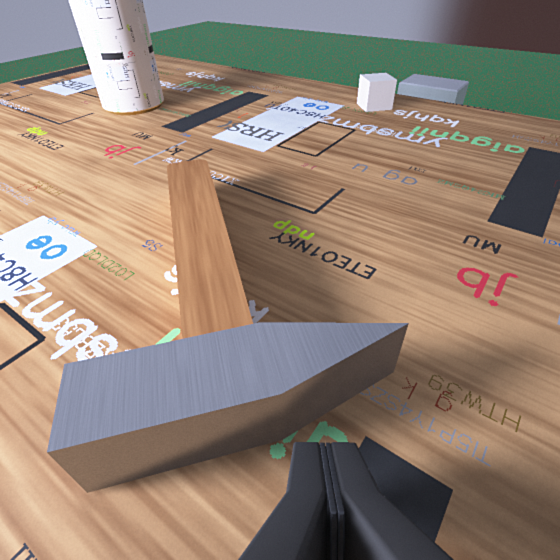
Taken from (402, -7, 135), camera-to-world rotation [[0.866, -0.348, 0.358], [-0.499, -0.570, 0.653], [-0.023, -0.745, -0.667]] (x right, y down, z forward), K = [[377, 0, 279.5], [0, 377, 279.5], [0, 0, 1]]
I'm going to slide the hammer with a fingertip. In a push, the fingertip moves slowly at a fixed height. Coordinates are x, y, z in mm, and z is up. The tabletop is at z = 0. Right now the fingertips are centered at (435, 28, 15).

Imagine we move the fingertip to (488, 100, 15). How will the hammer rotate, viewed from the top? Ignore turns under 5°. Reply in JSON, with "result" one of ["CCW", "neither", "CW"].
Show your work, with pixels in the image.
The push goes from (324, 471) to (328, 276).
In the image, it goes mostly up.
The center of mass is at (216, 374).
The push's line passes right of the center of mass.
Pushing up, right of the center of mass, turns it counterclockwise.
Answer: {"result": "CCW"}
